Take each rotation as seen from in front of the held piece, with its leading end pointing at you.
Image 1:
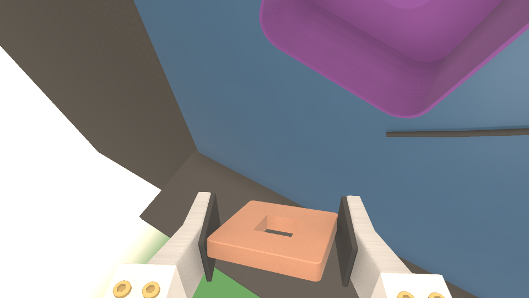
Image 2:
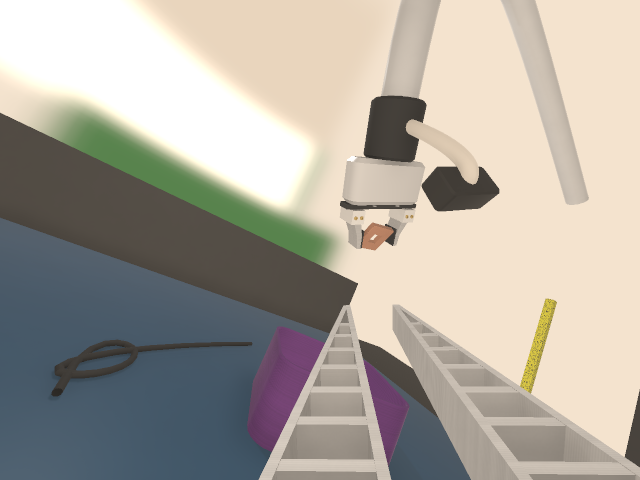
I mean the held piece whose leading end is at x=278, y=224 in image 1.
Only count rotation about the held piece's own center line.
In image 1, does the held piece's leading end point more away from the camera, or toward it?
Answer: Toward
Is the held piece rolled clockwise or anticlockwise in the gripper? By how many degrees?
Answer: 18° clockwise
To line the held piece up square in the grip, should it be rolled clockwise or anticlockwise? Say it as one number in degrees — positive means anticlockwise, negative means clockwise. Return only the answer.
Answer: 18
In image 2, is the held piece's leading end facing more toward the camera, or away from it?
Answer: Toward
